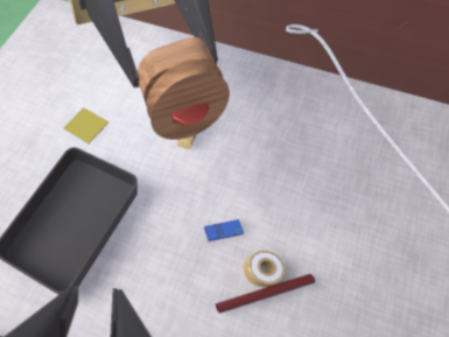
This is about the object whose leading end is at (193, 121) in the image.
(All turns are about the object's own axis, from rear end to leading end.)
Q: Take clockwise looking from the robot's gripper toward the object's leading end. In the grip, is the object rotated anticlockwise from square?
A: no
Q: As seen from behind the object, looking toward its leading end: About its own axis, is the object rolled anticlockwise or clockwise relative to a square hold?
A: clockwise
